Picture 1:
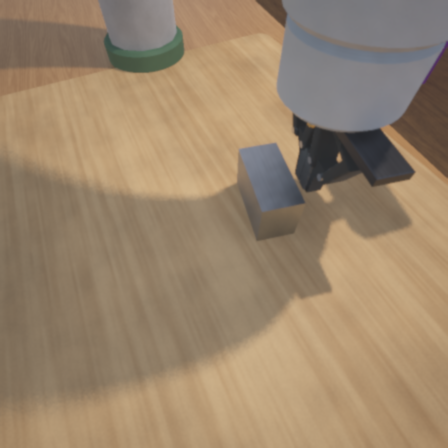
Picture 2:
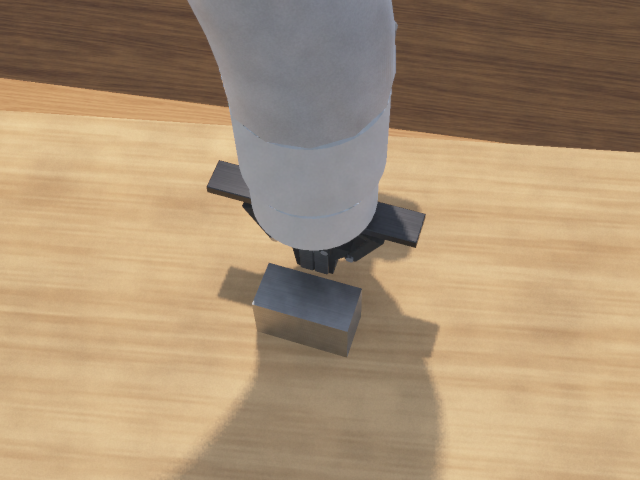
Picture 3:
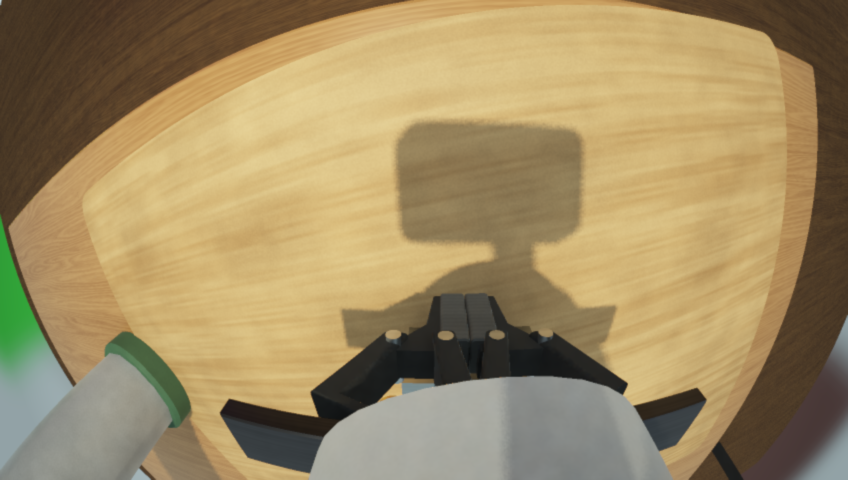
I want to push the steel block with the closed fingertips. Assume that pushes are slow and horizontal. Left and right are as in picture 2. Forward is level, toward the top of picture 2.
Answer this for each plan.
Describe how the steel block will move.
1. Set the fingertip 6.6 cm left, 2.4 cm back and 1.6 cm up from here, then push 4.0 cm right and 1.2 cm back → It slides, and turns counterclockwise by about 5° (seen from above).
